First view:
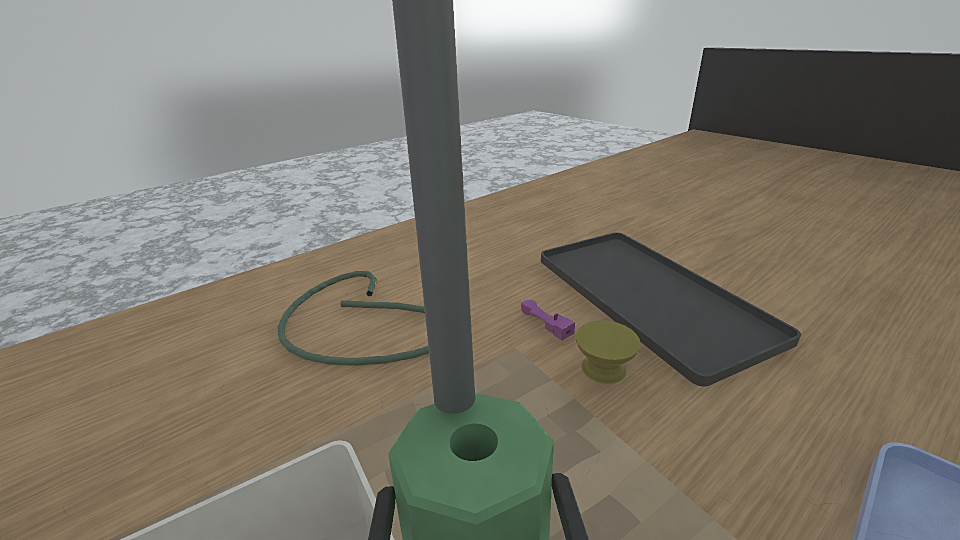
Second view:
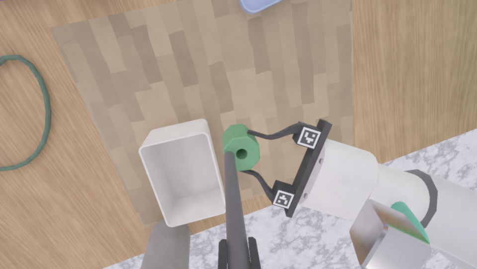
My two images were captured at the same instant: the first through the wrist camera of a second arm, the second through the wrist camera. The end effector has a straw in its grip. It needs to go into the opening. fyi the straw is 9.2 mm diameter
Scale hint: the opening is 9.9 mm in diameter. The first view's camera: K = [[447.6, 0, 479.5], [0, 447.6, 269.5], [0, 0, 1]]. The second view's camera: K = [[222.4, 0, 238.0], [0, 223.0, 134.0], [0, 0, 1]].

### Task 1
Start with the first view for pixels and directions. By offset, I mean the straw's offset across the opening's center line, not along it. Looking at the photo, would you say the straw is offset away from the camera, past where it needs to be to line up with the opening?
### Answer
Yes
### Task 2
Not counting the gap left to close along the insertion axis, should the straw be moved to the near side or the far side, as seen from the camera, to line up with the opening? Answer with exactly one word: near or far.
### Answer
near
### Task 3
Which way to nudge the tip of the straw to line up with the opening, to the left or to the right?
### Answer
right
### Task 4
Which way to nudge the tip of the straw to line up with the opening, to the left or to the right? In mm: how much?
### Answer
right, 3.4 mm
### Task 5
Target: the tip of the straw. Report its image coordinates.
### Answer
[454, 399]
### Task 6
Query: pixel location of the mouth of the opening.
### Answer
[473, 441]
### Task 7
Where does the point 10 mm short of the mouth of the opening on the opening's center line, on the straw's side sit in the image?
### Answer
[471, 403]
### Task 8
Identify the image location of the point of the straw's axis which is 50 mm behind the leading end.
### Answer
[436, 174]
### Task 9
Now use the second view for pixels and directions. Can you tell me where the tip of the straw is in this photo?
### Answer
[229, 156]
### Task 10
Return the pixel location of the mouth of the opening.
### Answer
[241, 154]
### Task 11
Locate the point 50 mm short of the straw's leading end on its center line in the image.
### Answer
[232, 187]
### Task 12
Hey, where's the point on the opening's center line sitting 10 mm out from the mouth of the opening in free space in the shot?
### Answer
[242, 158]
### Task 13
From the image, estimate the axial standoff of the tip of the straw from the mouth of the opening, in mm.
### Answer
2.4 mm
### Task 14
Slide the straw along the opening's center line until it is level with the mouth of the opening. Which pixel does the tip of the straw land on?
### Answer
[229, 155]
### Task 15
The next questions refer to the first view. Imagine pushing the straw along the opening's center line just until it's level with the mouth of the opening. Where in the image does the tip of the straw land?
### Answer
[455, 407]
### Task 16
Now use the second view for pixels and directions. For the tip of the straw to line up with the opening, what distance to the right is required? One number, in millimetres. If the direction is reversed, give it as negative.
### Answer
+10.8
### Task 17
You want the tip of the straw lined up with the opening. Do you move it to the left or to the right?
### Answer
right
